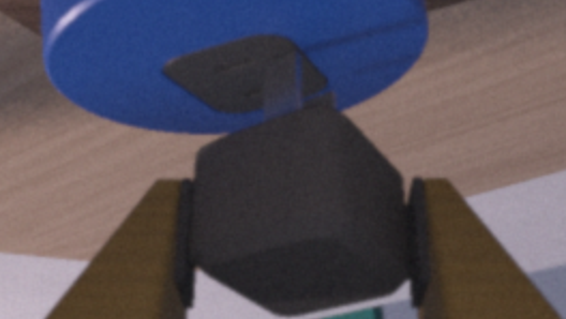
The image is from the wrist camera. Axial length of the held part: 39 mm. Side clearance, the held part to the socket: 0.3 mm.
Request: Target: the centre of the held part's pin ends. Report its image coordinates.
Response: (301, 77)
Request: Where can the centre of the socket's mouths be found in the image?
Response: (249, 78)
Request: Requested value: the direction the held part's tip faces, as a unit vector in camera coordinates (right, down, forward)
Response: [0.00, -0.89, 0.46]
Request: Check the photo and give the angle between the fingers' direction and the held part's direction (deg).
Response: 0
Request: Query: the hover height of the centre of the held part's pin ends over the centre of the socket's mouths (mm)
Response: 2.0
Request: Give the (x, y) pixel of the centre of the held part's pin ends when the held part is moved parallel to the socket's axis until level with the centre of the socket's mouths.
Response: (300, 67)
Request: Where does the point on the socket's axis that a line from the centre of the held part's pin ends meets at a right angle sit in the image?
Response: (250, 89)
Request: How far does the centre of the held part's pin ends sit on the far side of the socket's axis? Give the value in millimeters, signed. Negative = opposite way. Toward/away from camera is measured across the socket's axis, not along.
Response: -2.5
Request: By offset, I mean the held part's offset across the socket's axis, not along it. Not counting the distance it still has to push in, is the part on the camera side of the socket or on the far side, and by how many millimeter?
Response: On the camera side, 2.5 mm.
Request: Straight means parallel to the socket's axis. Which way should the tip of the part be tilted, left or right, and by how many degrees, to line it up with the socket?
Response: Left, 6 degrees
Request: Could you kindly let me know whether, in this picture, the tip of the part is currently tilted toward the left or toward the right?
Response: The tip is tilted toward the right.
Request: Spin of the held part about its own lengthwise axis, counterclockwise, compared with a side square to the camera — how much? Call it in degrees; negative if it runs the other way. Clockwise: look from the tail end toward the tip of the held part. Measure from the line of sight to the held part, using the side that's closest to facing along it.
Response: +31
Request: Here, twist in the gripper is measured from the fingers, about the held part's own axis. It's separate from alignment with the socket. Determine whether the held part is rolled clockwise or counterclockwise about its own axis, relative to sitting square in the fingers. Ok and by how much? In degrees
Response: 31° counterclockwise
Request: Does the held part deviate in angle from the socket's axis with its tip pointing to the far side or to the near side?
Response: Far side
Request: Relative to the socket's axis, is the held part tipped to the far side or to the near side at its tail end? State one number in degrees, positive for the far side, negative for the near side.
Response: -15
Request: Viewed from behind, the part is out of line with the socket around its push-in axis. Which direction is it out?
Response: Counterclockwise
